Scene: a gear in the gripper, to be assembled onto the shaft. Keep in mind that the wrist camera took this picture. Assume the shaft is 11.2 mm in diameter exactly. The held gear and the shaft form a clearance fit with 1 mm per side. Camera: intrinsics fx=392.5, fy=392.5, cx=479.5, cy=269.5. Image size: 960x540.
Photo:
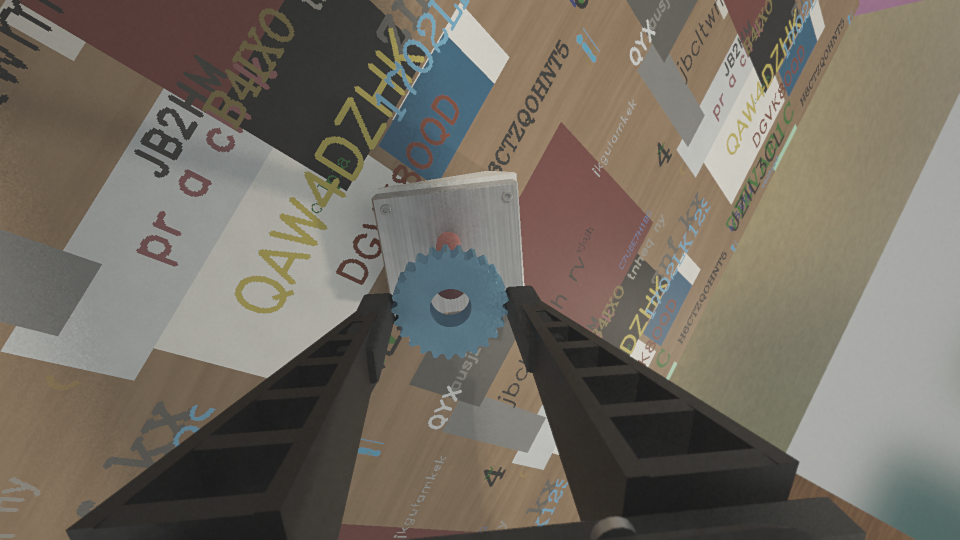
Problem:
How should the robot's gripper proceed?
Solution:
Shift the gear 4.6 mm toward the viewer. Then push it straight on.
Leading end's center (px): (450, 296)
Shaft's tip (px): (450, 284)
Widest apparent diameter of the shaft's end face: 33 px
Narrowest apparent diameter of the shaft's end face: 31 px
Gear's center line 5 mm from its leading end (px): (450, 302)
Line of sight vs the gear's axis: 23°
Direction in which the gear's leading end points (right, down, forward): [-0.09, -0.32, 0.94]
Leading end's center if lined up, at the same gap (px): (450, 284)
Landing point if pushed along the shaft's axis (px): (450, 296)
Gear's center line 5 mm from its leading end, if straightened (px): (450, 302)
